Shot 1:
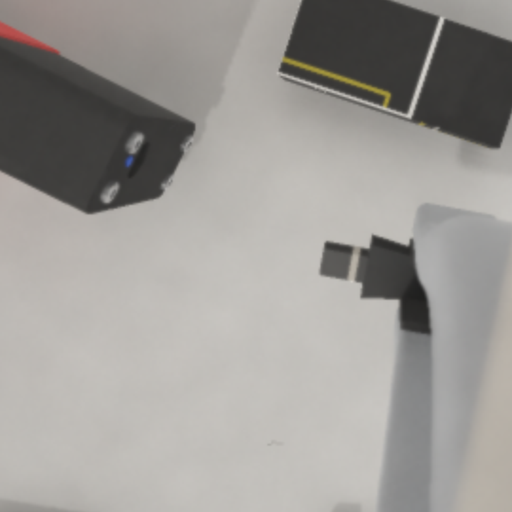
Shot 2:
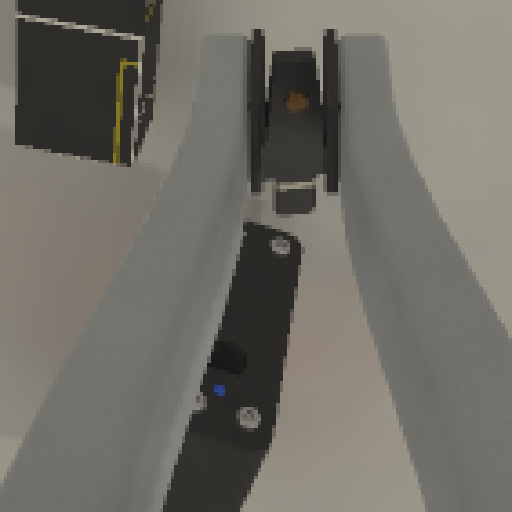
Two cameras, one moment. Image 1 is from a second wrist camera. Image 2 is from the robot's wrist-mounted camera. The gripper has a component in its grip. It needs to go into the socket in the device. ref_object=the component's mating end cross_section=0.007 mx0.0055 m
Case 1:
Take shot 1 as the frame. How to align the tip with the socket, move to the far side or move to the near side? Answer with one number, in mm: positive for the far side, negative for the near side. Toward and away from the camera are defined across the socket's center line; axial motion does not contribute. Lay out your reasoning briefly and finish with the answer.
Shot 1: tip at (322, 257), socket at (138, 160)
Shot 2: tip at (294, 206), socket at (226, 359)
Let g be the gap along the axis, d the offset away from shot 1's camera, and s the offset downward in shot 1
s ≈ 1.1 mm
In shot 1 it looks 39.7 mm out along the axis: 0.97 g + 0.25 d = 39.7
In shot 2 it looks 25.7 mm out along the axis: 0.62 g + 0.79 d - 0.01 s = 25.7
Solving: g = 40.8 mm, d = 0.5 mm
Answer: -0.5
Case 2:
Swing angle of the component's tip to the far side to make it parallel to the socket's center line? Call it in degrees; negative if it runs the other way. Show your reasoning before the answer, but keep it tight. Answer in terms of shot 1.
If it were straight, the component would be seen about 90° from end-on
It's seen about 88° from end-on
Its tail end leans 90 - 88 = 2° to the near side, so its tip points to the far side
Answer: -2
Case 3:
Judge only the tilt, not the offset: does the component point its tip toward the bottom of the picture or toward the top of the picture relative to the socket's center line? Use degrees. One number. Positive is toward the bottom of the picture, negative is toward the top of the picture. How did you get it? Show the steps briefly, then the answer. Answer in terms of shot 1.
Tip at (322, 257)
10 mm back along its center line: (371, 266)
If it were straight, that would be at (367, 280)
The difference has a component of 14.1 px toward the top of the picture
At about 5.06 px/mm, that's 14.1 / 5.06 = 2.8 mm
Its tail end leans asin(2.8 / 10) = 16° that way, so its tip points toward the bottom of the picture
Answer: +16
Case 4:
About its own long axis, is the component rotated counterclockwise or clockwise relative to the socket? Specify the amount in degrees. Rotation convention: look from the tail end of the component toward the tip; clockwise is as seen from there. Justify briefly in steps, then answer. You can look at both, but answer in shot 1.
Across its tip, its midline runs from (319, 273) to (324, 242)
Matched to the socket, that would run from (319, 274) to (325, 240)
So it's rolled about 16° counterclockwise
Answer: 16 degrees counterclockwise
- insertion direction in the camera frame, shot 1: [-0.89, -0.45, -0.04]
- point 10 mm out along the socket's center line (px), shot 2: (240, 325)
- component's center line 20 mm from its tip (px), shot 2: (294, 111)
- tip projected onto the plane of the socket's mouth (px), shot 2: (233, 358)
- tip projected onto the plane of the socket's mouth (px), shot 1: (137, 165)
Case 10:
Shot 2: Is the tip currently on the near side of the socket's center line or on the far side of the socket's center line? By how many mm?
0.8 mm to the far side
